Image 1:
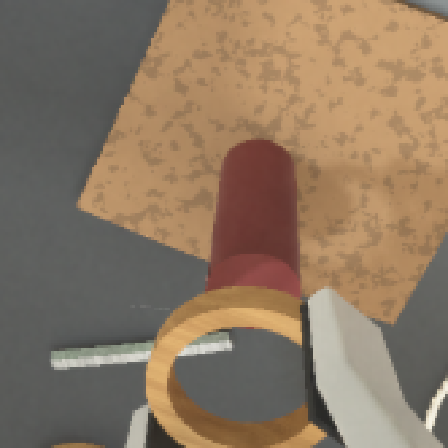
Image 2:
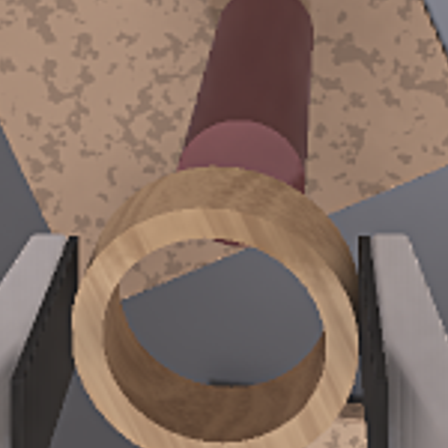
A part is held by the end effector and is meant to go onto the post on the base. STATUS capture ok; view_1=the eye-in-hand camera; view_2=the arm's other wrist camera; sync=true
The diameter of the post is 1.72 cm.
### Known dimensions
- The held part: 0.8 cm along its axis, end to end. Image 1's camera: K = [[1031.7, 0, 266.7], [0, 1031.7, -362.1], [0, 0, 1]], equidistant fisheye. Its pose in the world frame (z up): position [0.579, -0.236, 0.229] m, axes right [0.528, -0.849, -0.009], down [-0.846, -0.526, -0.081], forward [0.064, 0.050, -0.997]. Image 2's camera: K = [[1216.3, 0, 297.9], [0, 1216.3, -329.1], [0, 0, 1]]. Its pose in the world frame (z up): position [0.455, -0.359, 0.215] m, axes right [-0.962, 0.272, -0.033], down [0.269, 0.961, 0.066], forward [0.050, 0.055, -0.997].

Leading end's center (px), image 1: x=248, y=365
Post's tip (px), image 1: x=253, y=292
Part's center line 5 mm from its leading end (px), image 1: x=246, y=380
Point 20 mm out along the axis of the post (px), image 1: x=250, y=351
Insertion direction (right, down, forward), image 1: [0.01, 0.08, 1.00]
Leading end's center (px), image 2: x=224, y=291
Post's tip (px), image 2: x=240, y=183
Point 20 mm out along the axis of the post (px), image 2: x=226, y=267
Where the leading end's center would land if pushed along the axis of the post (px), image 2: x=241, y=186
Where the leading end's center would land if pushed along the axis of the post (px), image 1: x=251, y=291
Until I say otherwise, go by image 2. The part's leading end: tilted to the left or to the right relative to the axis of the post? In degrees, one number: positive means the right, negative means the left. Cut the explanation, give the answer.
2
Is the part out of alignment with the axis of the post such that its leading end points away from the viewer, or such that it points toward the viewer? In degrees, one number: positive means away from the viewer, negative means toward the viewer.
-5
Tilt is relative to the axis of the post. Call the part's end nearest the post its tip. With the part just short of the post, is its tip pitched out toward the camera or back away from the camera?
Out toward the camera
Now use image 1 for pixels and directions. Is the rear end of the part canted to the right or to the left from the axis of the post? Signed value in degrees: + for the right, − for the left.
-2
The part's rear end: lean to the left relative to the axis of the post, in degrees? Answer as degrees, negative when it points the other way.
2
